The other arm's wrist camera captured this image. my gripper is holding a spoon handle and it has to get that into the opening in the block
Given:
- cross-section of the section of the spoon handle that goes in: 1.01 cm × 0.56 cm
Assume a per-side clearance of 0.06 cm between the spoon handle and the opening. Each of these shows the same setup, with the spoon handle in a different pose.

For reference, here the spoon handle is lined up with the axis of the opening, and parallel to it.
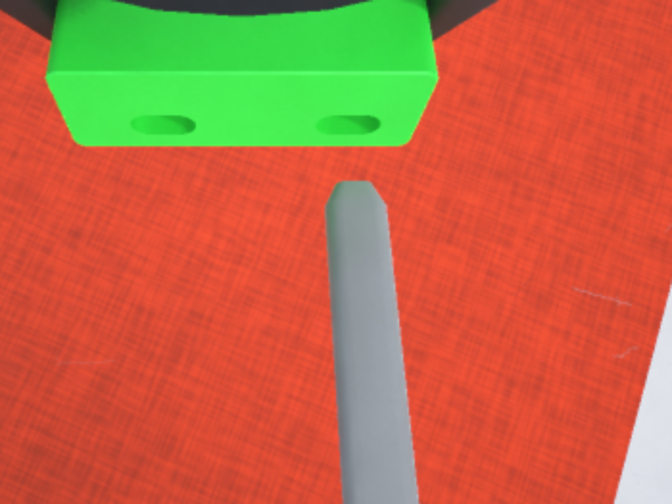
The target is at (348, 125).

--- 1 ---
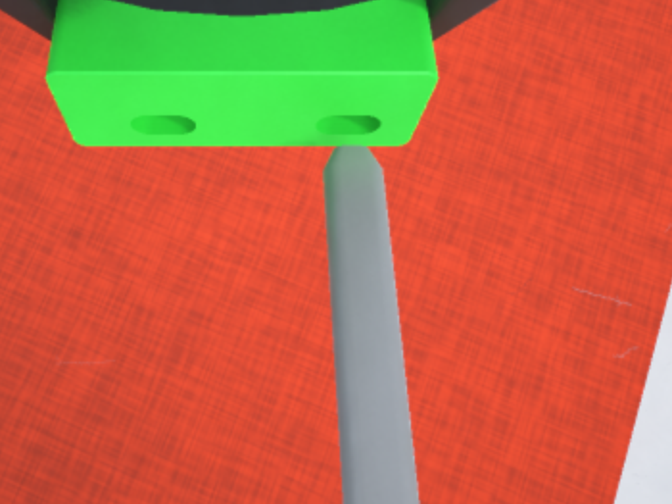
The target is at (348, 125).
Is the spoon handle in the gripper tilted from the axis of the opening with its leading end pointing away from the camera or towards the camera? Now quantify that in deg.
0°
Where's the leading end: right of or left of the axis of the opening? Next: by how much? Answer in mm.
0 mm
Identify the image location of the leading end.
(350, 150)
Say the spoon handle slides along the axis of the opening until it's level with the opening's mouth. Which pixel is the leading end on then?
(348, 125)

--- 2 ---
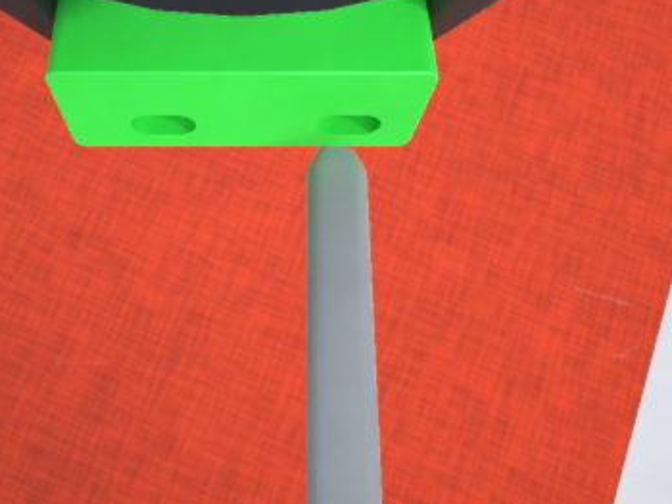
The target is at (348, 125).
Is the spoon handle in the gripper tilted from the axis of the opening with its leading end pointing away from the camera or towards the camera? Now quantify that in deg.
1° away
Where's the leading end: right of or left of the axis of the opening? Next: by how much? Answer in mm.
2 mm left
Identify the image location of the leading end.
(335, 151)
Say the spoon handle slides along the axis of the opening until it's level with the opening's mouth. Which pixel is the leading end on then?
(333, 125)

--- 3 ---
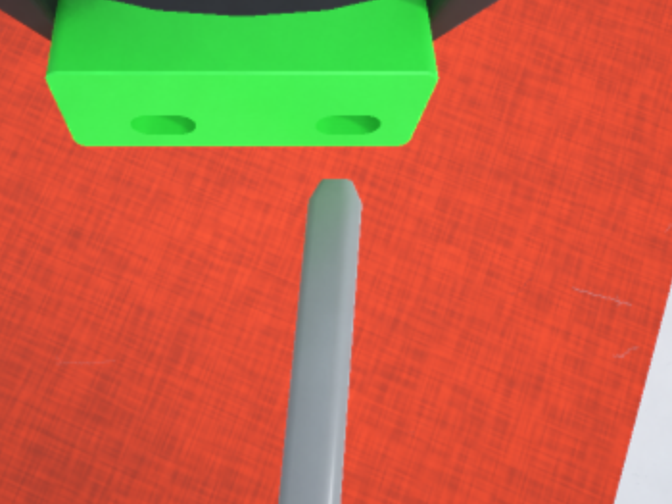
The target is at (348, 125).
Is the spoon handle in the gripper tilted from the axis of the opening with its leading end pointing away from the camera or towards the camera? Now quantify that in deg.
8° towards
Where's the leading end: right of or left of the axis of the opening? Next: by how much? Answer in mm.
3 mm left
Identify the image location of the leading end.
(336, 181)
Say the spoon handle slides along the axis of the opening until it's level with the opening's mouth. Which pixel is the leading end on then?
(334, 154)

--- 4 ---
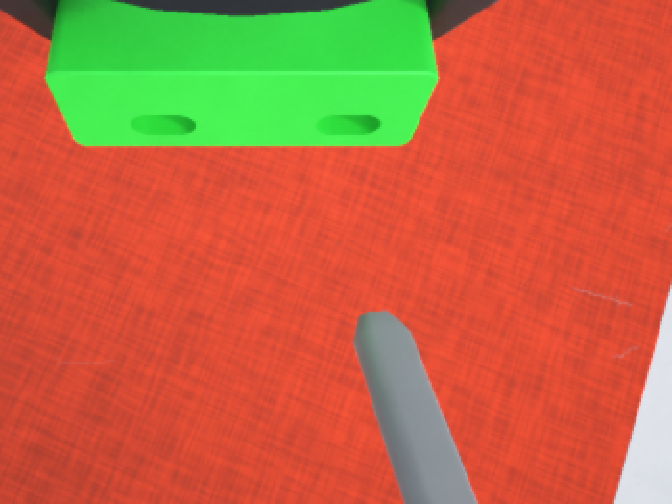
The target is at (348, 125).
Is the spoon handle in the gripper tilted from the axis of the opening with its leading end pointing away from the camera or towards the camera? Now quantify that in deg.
17° away
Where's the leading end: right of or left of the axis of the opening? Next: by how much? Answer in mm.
1 mm right
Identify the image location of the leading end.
(374, 317)
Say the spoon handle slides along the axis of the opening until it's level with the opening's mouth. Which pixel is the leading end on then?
(359, 156)

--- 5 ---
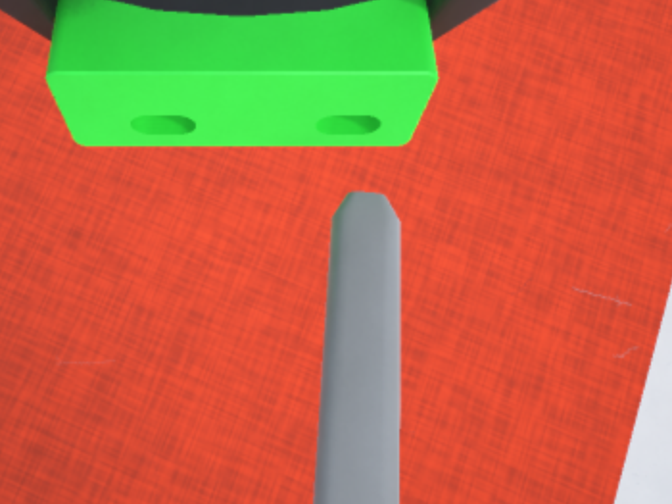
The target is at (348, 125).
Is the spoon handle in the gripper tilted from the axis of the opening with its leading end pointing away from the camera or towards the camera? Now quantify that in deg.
6° away
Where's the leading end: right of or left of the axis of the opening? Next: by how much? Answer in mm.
2 mm right
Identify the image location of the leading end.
(366, 197)
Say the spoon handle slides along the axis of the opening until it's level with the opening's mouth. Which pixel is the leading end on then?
(357, 101)
